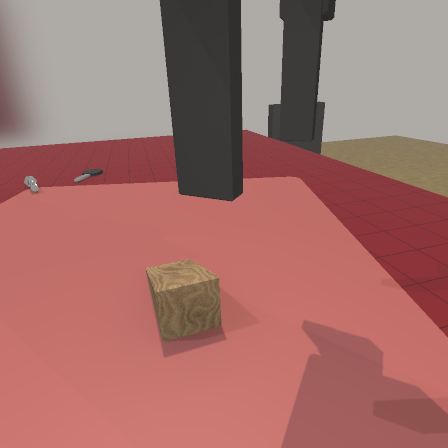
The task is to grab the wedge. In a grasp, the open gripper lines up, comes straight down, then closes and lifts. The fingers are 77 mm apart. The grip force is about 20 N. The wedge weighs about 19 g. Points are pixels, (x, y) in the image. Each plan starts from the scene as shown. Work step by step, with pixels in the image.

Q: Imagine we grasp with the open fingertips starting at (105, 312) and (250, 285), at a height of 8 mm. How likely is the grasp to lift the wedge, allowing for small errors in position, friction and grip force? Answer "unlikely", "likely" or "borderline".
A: Way in: clear.
The fingers overlap it by 17 mm from their tips.
Width at the pads: 30 mm
Once gripped, the pads press on it head-on.
Weight: about 19 g
Center of mass: (180, 289), 5 mm horizontally from the middle of where it's gripped
The pads can hold that.
Answer: likely

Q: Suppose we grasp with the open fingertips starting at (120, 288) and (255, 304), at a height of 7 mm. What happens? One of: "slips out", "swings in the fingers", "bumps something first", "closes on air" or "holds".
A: Way in: clear.
The fingers overlap it by 20 mm from their tips.
Width at the pads: 43 mm
Once gripped, the pads press on it about 5° from head-on.
Weight: about 19 g
Center of mass: (180, 289), 4 mm horizontally from the middle of where it's gripped
The pads can hold that.
Answer: holds

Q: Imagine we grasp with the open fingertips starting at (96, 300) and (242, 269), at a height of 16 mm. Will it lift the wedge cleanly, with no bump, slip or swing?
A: Way in: clear.
The fingers overlap it by 8 mm from their tips.
Width at the pads: 29 mm
Once gripped, the pads press on it head-on.
Weight: about 19 g
Center of mass: (180, 289), 2 mm horizontally from the middle of where it's gripped
The pads can hold that.
Answer: Yes

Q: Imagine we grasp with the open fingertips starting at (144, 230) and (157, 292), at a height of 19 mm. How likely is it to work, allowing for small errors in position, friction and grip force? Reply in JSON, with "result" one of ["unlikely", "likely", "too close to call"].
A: Way in: a finger hits the wedge at (172, 284).
Answer: {"result": "unlikely"}

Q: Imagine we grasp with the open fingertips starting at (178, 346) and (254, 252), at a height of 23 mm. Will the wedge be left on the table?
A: Way in: clear.
The fingers overlap it by 6 mm from their tips.
They meet a corner or a slope.
That's too steep for friction to hold.
Answer: Yes.
